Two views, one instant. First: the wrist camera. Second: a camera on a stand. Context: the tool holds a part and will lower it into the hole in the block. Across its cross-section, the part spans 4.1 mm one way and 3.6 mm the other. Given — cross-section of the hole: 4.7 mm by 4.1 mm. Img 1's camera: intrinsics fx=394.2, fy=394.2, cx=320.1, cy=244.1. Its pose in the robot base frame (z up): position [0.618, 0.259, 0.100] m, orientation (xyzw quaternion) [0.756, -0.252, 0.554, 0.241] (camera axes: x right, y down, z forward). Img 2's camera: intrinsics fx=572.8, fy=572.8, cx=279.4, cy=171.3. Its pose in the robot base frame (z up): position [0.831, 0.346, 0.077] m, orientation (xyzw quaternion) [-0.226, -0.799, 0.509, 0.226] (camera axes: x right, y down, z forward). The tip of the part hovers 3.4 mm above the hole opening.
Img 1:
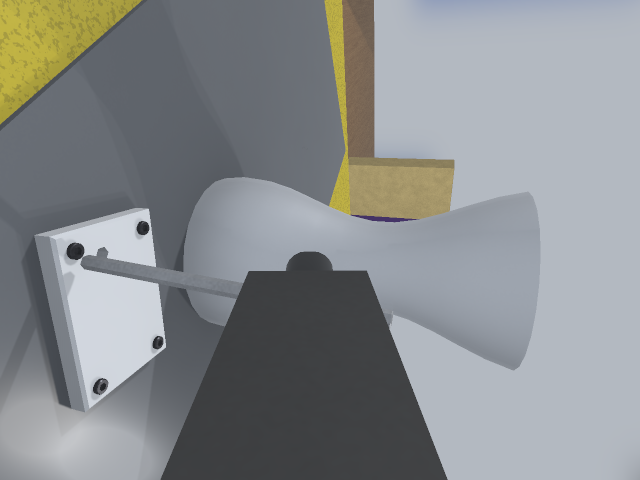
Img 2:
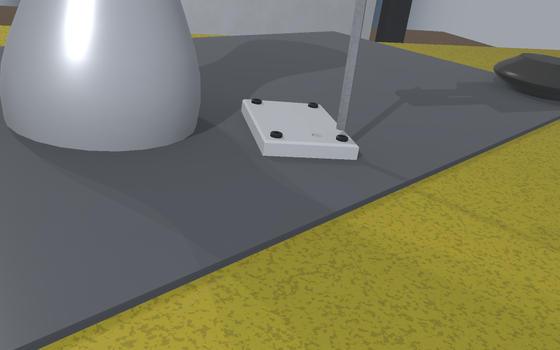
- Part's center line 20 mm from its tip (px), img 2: [348, 79]
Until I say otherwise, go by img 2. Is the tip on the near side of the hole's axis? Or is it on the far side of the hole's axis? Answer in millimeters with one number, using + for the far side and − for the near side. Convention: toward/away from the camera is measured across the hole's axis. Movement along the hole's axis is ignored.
2
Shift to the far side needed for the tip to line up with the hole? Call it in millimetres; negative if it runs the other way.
-2
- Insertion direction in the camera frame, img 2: [-0.13, 0.92, 0.38]
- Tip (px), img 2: [340, 129]
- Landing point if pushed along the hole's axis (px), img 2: [339, 137]
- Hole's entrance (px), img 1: [102, 254]
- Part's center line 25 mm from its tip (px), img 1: [163, 276]
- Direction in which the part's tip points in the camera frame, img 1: [-0.96, -0.14, 0.25]
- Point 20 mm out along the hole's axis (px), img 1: [159, 260]
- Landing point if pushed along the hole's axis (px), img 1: [76, 260]
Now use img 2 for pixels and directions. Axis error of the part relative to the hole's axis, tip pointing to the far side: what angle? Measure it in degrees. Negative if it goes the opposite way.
-3.1
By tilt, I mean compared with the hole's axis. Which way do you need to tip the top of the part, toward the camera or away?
toward
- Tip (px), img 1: [85, 261]
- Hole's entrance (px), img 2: [317, 135]
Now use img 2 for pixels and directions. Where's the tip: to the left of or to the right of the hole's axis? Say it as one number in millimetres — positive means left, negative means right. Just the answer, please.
-9
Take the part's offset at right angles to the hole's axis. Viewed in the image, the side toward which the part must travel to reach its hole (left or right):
Left
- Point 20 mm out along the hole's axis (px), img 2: [325, 85]
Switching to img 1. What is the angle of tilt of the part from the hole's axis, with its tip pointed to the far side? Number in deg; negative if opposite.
-1.4
